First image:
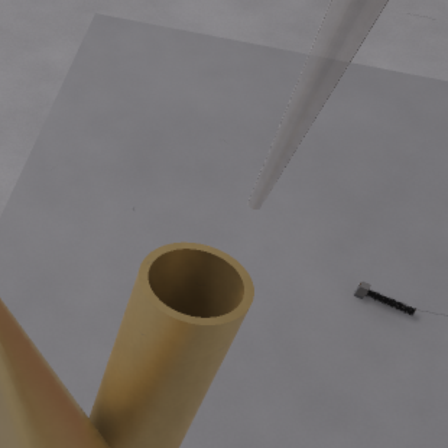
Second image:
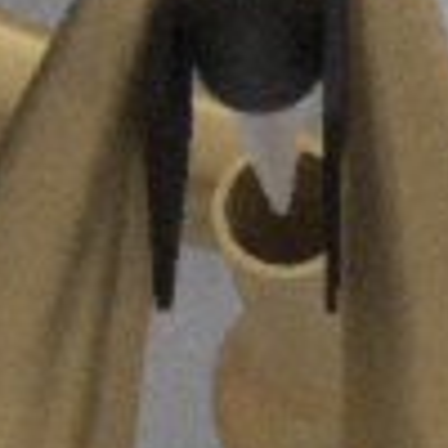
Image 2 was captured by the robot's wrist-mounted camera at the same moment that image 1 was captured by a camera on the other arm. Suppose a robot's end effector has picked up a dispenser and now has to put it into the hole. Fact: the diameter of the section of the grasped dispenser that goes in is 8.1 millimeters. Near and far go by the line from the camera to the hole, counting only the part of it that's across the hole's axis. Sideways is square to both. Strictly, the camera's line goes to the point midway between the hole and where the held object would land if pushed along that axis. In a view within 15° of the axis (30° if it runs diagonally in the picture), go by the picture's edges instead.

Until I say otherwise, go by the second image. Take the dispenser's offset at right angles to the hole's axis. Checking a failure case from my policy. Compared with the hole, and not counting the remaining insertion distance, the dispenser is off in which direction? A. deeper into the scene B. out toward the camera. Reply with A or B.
B
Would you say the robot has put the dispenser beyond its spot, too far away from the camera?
No
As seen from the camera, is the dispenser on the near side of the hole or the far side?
near
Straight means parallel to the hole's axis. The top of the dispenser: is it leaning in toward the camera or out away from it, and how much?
In toward the camera, 9 degrees
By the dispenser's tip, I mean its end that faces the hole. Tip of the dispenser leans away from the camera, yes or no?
Yes
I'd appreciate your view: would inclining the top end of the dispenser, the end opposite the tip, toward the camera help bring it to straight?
No
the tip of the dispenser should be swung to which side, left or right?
right
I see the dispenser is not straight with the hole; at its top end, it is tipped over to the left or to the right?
It is tipped to the right.
